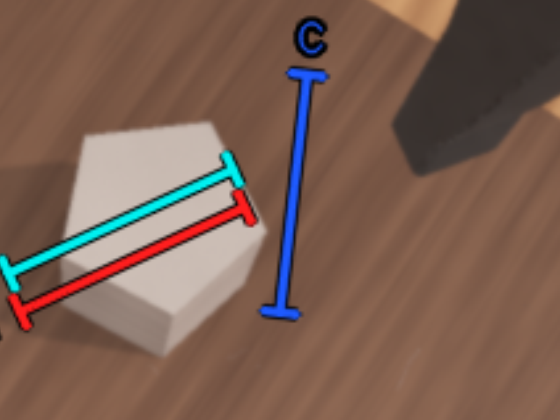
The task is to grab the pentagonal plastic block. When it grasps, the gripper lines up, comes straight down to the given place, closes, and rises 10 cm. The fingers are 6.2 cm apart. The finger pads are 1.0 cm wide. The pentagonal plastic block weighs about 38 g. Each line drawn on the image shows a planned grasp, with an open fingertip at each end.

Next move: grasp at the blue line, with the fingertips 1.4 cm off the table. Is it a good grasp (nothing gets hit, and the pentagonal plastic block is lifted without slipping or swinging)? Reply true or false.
false
